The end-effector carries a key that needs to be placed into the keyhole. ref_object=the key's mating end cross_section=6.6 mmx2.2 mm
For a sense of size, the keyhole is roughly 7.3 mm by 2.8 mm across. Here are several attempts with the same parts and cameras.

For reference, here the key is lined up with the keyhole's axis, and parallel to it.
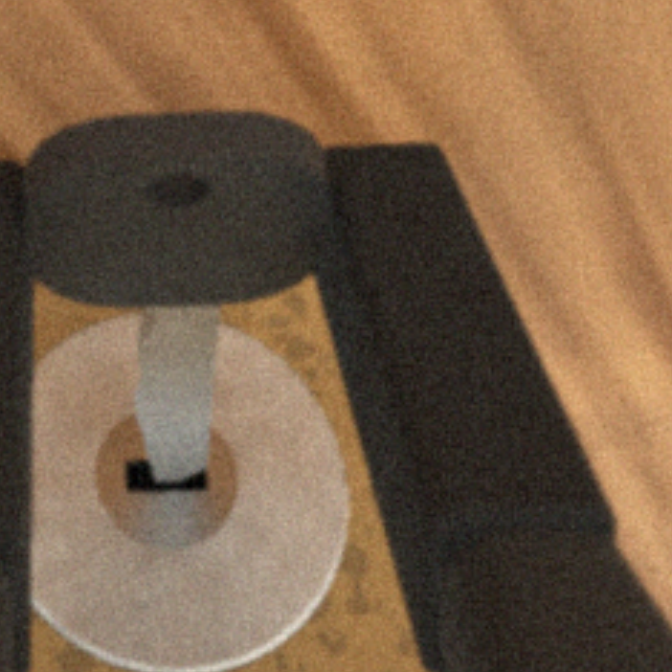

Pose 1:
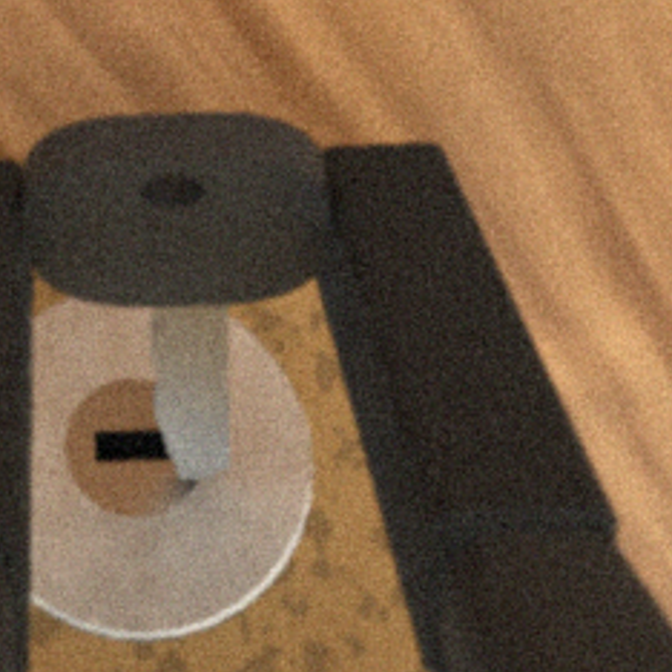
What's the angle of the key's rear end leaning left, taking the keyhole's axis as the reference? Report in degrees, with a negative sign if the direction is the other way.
1
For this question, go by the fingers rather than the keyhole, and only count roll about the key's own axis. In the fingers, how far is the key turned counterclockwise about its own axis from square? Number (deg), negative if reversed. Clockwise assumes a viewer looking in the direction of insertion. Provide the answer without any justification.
-2
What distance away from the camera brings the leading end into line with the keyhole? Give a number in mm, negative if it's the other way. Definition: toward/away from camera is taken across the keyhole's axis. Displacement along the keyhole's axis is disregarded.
2.6
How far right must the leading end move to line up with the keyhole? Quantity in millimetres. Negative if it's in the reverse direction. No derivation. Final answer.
-5.0
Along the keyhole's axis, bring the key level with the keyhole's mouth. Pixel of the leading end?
(191, 475)

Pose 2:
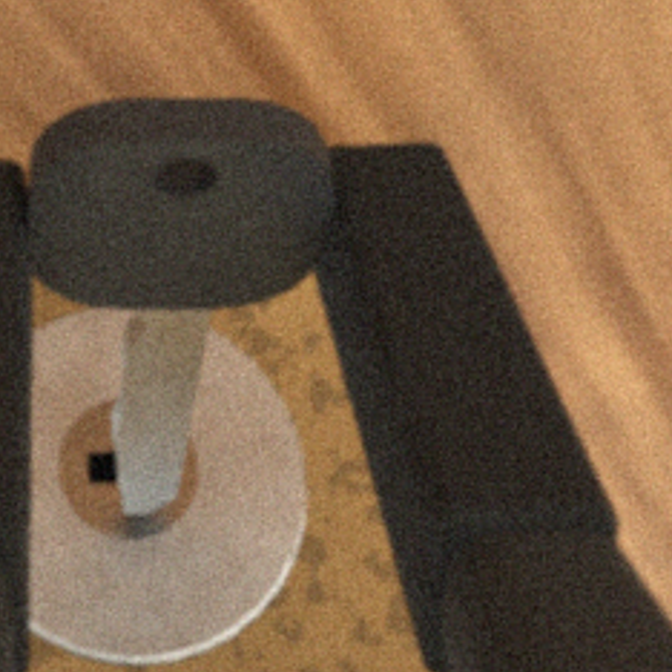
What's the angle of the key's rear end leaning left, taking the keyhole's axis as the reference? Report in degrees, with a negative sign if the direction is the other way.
-4
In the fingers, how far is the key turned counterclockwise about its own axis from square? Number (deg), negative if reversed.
0
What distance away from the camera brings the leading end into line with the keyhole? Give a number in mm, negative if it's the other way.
4.0
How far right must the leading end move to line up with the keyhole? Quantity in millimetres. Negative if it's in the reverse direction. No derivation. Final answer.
-0.5
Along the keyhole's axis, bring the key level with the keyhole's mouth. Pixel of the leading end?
(134, 513)

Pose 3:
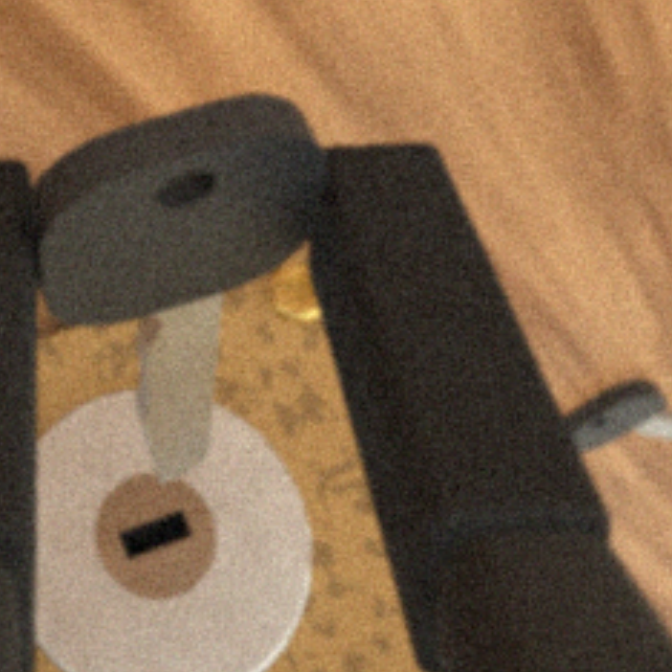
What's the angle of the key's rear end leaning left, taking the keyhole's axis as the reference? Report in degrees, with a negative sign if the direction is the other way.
-1
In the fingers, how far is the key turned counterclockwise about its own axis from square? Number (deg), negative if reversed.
16
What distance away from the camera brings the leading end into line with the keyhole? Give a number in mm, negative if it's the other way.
3.1
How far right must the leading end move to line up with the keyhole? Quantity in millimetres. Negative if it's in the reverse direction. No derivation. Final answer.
-1.2
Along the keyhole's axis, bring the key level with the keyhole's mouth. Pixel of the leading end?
(168, 566)

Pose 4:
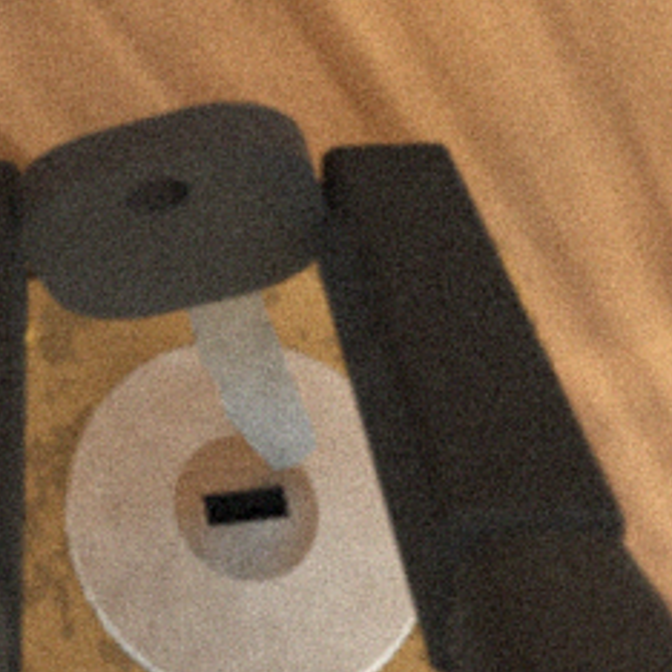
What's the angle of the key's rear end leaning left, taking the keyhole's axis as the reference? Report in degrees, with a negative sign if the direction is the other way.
12
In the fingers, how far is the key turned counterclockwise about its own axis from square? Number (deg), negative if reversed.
6
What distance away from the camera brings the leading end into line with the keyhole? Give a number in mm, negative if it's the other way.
-3.7
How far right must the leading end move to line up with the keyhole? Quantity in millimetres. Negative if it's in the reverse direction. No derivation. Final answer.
-2.4
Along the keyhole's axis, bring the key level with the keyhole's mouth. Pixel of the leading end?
(279, 472)
